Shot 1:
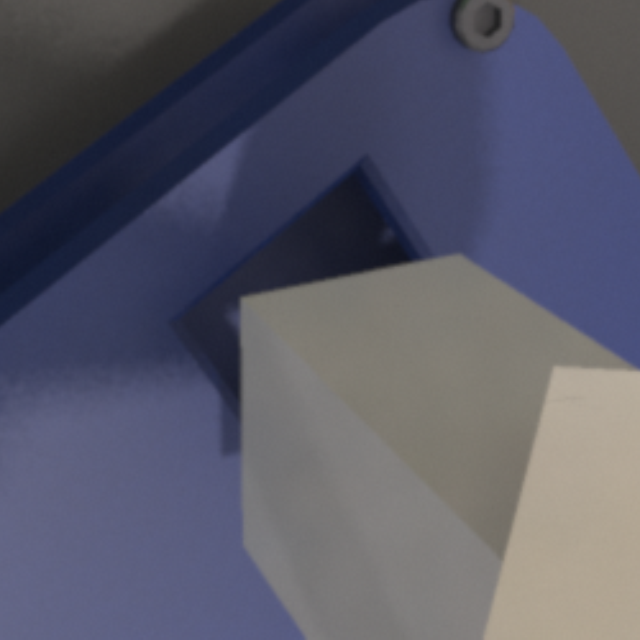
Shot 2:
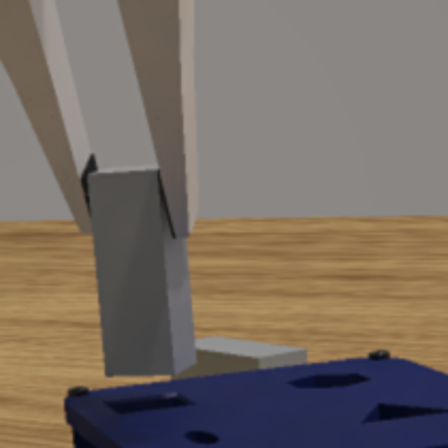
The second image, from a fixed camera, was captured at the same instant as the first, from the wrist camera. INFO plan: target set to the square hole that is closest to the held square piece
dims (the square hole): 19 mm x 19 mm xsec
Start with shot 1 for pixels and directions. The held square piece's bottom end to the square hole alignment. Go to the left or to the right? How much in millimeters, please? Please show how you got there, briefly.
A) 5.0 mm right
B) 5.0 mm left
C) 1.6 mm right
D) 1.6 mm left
Tip at (355, 392), square hole at (334, 326)
Gap along the axis ≈ 9.0 mm
Pushed straight in, it lands at (316, 354)
Its miss has a component of 17.9 px to the left
Scale that way ≈ 11.25 px/mm
Offset = 17.9 / 11.25 = 1.6 mm
Final answer: C

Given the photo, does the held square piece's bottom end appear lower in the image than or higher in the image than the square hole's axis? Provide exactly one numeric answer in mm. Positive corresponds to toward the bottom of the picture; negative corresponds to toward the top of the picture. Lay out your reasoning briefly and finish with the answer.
Tip at (355, 392), square hole at (334, 326)
Gap along the axis ≈ 9.0 mm
Pushed straight in, it lands at (316, 354)
Its miss has a component of 24.7 px toward the bottom of the picture
Scale that way ≈ 11.83 px/mm
Offset = 24.7 / 11.83 = 2.1 mm
Final answer: 2.1

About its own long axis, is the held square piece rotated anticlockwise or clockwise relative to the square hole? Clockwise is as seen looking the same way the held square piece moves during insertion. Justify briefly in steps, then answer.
Across its tip, its midline runs from (241, 420) to (460, 367)
Matched to the square hole, that would run from (260, 481) to (444, 310)
So it's rolled about 32° clockwise
Final answer: clockwise

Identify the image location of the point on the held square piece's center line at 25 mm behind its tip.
(499, 533)

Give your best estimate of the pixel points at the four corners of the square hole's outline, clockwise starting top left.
(182, 322), (364, 167), (470, 329), (302, 489)

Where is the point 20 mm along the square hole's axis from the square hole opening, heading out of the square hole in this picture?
(431, 414)

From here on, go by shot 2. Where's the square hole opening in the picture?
(148, 403)

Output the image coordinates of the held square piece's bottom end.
(151, 369)

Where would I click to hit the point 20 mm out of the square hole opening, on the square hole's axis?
(142, 326)

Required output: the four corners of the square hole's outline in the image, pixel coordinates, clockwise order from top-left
(105, 401), (175, 393), (193, 404), (121, 413)

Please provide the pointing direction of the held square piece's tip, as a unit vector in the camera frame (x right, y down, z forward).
[0.09, 0.99, 0.09]

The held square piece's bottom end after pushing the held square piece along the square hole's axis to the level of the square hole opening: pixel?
(154, 404)
